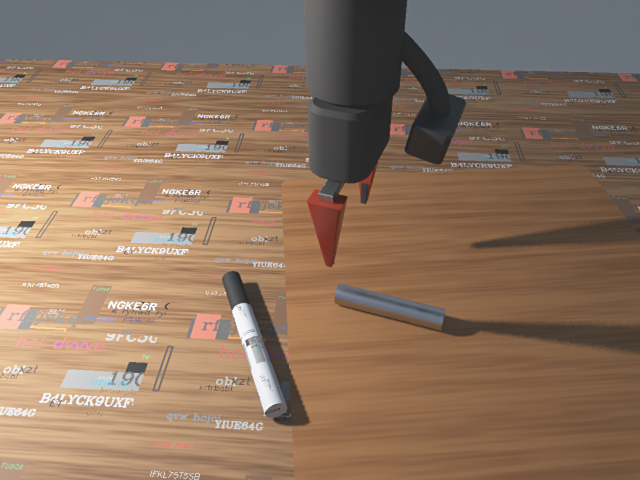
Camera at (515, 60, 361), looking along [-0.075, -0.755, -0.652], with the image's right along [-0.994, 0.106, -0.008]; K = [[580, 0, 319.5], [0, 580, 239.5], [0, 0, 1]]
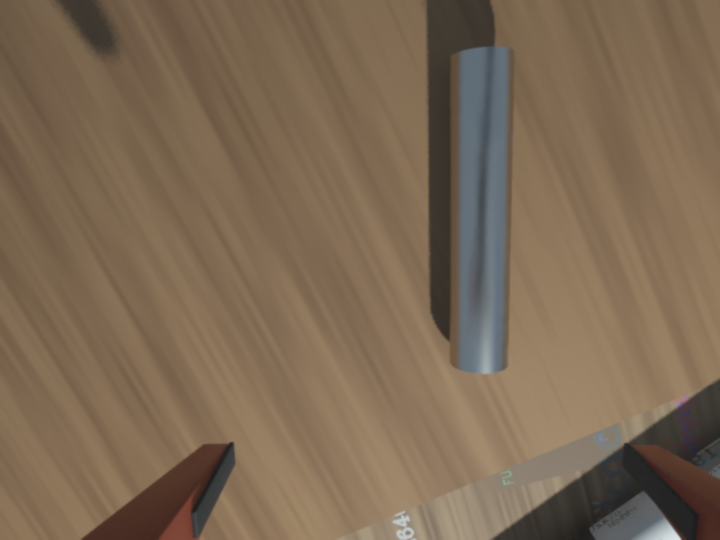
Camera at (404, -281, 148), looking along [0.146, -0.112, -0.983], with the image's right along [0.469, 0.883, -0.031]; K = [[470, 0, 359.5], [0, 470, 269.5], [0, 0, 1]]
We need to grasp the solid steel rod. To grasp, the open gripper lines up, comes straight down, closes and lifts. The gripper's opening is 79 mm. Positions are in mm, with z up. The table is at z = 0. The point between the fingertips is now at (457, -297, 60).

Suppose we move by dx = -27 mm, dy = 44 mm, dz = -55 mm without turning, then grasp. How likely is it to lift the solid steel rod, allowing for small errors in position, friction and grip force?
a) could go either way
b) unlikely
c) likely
c

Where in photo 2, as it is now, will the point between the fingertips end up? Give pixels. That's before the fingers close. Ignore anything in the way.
(499, 217)

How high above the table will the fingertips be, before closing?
5 mm

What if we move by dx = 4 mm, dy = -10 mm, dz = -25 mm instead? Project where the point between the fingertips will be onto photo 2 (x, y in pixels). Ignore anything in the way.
(386, 427)

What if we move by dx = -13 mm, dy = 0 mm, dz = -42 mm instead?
(390, 335)
